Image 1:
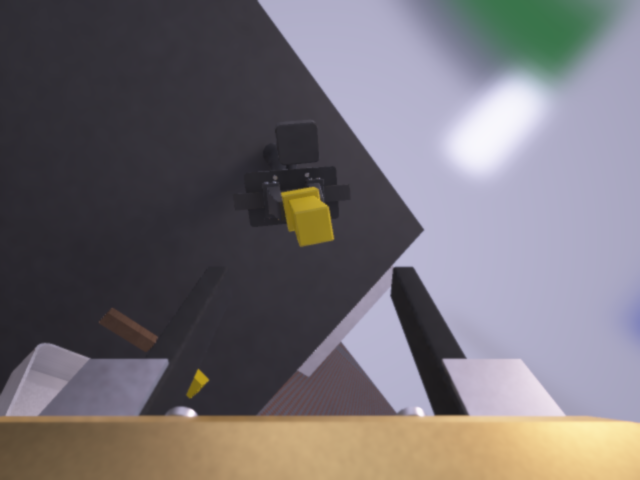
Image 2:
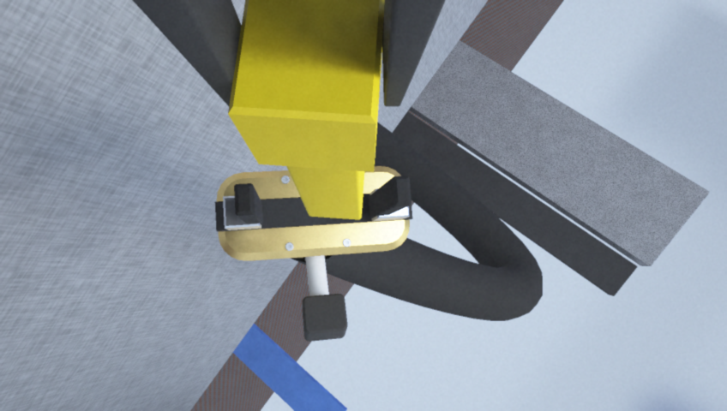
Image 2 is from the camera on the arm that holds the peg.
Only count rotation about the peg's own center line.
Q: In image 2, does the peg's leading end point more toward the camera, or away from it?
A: Away

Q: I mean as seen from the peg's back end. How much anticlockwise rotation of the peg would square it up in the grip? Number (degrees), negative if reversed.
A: 5
